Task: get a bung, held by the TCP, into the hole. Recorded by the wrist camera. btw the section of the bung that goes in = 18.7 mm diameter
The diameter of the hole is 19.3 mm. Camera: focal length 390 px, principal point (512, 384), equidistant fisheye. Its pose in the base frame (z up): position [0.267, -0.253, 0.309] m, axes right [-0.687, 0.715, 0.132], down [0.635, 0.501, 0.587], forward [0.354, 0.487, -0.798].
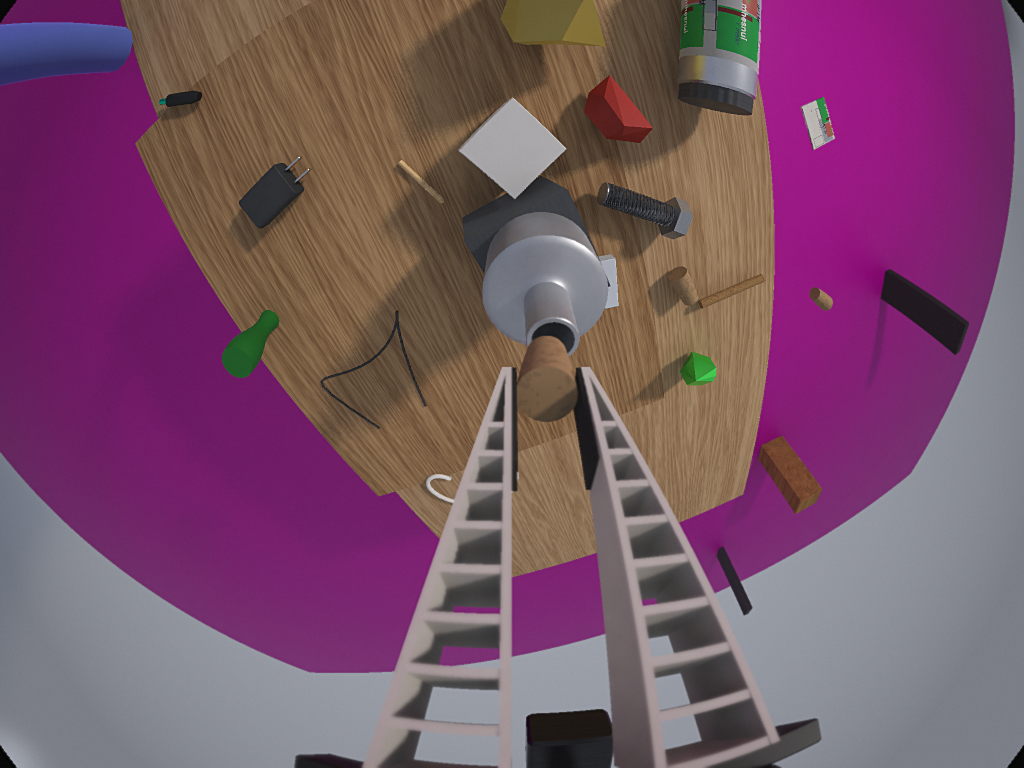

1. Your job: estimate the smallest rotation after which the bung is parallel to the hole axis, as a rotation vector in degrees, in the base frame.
[-13, 7, 2]
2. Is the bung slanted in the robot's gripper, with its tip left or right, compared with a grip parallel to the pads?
Right
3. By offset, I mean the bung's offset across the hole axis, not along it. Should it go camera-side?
No.
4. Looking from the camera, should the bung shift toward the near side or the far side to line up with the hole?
Far side
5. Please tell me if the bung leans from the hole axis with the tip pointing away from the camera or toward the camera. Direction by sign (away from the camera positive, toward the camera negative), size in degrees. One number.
15
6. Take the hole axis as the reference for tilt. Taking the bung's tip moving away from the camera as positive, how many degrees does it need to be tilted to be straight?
-15°
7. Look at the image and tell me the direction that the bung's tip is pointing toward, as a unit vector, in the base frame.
[-0.02, 0.27, -0.96]
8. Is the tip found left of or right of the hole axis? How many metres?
Left, 0.0035 m
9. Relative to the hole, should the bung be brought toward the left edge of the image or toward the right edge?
It should be brought toward the right edge.
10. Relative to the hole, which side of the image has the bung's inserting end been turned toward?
Right
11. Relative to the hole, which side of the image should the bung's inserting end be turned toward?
Left
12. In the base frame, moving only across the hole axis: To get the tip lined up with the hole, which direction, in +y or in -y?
+y
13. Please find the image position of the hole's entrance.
(552, 341)
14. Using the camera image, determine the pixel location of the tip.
(546, 354)
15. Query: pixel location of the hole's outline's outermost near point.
(550, 322)
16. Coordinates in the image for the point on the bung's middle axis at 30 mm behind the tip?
(546, 389)
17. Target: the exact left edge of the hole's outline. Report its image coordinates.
(531, 343)
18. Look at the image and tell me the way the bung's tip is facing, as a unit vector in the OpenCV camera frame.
[0.08, -0.44, 0.89]
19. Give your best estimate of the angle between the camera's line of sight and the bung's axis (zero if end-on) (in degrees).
22 degrees
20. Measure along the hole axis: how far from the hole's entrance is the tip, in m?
0.0159 m
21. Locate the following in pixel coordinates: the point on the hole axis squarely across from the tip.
(556, 363)
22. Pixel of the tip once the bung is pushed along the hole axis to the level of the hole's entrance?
(543, 333)
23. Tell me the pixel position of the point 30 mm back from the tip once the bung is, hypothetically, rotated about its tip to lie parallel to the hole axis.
(552, 407)
